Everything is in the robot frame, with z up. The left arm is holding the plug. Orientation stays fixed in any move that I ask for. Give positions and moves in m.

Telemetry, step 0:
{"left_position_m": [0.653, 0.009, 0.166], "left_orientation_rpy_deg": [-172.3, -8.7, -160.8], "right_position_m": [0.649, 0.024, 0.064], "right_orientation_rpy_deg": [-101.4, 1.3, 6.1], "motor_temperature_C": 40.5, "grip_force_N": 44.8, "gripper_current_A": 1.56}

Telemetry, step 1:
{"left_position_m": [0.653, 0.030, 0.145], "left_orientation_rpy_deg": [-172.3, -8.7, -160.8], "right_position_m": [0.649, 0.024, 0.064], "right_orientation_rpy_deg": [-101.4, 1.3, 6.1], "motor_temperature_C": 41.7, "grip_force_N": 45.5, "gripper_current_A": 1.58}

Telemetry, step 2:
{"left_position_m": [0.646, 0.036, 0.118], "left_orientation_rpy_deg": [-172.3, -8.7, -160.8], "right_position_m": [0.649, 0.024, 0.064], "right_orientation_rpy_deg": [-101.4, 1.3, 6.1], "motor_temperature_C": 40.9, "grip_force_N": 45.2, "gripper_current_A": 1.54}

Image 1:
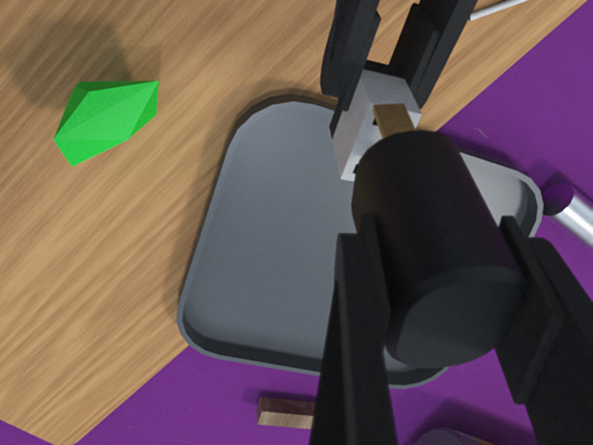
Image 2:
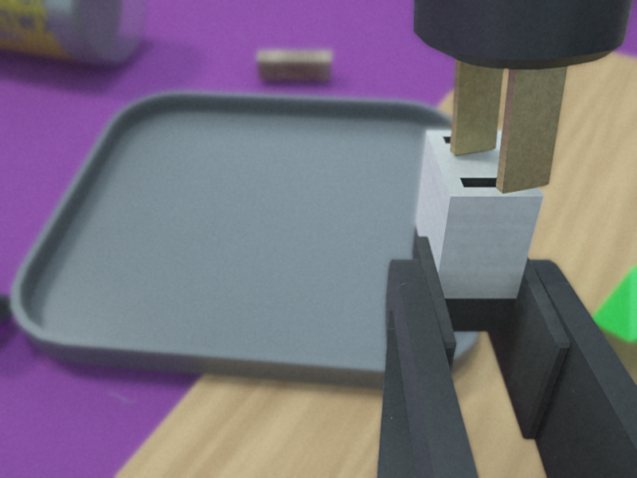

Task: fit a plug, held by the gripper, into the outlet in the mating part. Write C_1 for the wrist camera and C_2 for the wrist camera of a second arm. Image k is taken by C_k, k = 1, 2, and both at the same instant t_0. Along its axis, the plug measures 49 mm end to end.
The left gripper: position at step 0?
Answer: [0.653, 0.009, 0.166]
